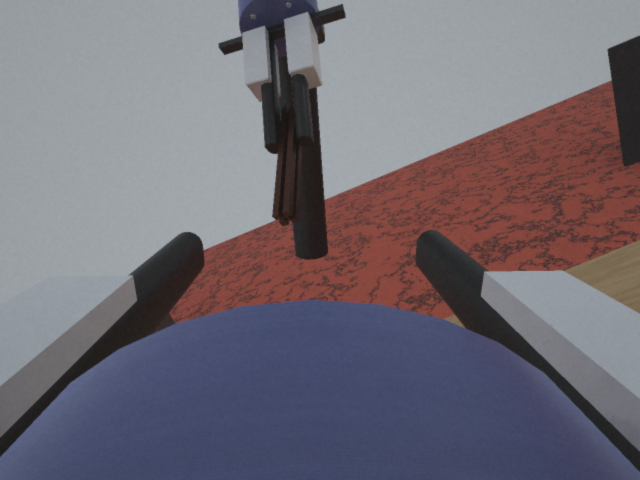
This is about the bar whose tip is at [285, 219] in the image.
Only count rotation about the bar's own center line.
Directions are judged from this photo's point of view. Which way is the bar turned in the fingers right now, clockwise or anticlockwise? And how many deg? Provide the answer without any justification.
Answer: Anticlockwise, 11°
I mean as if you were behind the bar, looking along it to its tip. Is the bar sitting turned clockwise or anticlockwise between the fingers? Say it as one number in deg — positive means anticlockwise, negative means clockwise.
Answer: -11
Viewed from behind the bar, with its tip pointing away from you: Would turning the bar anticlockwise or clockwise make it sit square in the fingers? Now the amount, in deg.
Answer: Anticlockwise, 11°
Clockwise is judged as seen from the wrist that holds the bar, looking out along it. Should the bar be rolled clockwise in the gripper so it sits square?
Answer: No
